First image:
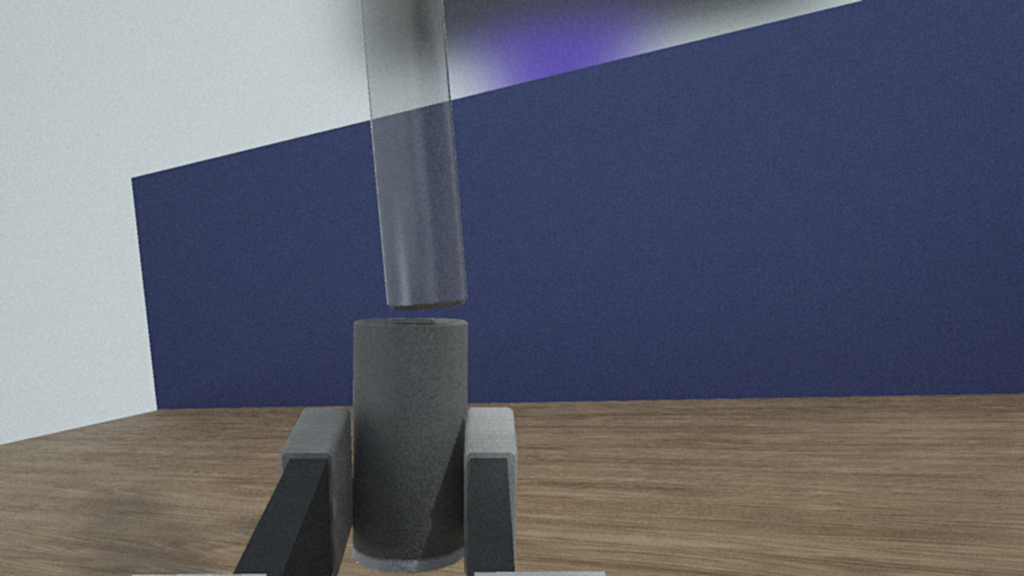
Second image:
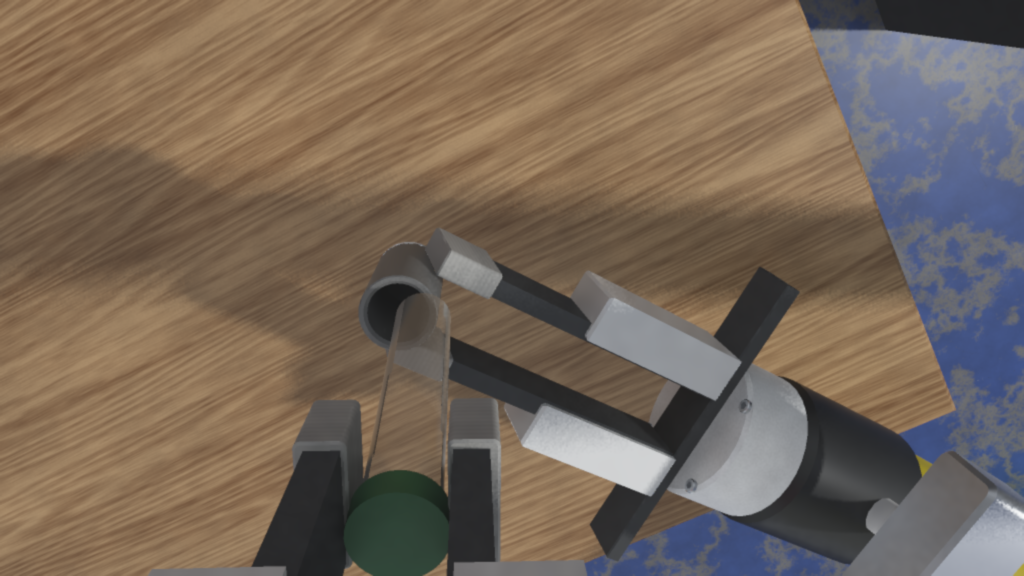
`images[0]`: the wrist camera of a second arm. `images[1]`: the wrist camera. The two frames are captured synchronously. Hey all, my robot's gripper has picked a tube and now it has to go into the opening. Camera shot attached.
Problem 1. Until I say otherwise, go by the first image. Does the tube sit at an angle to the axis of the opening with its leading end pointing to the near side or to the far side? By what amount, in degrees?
3° to the far side
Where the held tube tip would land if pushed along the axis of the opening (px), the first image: (427, 322)
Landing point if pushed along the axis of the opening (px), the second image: (424, 313)
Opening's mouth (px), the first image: (411, 320)
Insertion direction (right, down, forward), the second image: [-0.05, -0.26, 0.96]
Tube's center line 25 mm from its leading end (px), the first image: (416, 171)
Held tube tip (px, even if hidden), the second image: (423, 317)
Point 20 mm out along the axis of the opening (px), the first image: (411, 217)
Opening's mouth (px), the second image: (398, 314)

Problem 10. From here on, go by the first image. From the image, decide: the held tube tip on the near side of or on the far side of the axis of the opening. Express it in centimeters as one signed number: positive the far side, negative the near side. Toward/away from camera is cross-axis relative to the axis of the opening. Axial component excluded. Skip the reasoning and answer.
-0.65

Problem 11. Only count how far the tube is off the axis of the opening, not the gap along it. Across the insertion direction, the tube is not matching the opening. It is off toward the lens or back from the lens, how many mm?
Toward the lens, 6.5 mm.
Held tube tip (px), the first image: (428, 305)
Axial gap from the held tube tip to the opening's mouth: 0.32 cm
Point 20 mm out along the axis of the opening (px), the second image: (391, 336)
